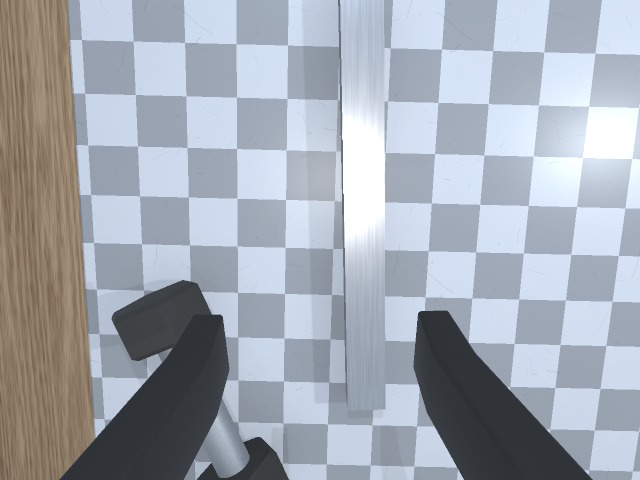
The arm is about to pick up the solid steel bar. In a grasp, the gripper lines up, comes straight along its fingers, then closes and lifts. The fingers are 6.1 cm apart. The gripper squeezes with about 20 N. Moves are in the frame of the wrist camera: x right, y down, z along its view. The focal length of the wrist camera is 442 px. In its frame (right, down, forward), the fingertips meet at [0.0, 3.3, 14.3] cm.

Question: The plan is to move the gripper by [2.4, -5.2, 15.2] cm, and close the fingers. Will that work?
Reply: Yes

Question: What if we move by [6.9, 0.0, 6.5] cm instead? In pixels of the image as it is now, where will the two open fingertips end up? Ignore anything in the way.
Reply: [403, 311] and [532, 309]

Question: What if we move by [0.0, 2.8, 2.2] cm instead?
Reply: [238, 405] and [402, 402]

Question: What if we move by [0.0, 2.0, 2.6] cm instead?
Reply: [240, 381] and [400, 379]

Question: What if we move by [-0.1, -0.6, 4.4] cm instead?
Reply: [246, 306] and [391, 303]
